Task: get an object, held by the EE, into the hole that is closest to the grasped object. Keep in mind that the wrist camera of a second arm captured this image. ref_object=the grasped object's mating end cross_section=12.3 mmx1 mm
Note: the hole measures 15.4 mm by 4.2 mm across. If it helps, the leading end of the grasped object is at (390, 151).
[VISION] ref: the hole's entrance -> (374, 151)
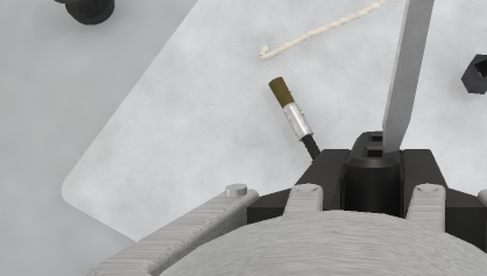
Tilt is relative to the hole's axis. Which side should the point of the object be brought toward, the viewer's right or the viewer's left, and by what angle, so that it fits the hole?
The viewer's right, 11°
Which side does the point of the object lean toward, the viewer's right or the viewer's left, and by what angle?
The viewer's left, 11°
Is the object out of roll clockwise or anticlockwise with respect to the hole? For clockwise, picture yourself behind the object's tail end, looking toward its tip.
Clockwise
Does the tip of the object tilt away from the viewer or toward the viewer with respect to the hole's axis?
Away
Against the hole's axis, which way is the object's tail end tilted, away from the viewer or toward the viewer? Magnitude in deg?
5 degrees toward
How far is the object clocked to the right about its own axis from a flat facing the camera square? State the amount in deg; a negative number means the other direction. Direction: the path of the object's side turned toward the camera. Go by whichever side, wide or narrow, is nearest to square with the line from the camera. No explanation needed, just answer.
-30
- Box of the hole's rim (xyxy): [364, 146, 383, 156]
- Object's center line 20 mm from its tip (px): (405, 77)
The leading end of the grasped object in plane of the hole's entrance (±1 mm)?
Yes
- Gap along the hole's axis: 0 mm
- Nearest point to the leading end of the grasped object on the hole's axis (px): (374, 150)
